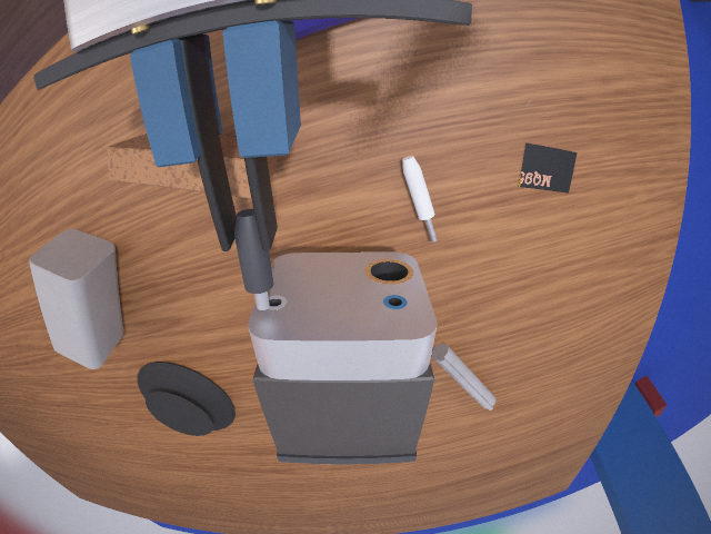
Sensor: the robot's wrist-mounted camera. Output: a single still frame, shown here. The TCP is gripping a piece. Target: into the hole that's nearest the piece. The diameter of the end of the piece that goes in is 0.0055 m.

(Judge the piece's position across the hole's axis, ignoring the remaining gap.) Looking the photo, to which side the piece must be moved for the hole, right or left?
Right
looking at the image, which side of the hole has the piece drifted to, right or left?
left
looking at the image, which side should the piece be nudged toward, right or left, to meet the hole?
right
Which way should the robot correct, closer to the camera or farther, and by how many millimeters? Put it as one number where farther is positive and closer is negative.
+5.7 mm
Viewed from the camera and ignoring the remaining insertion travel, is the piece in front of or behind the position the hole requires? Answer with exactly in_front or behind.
in_front
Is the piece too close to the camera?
Yes.
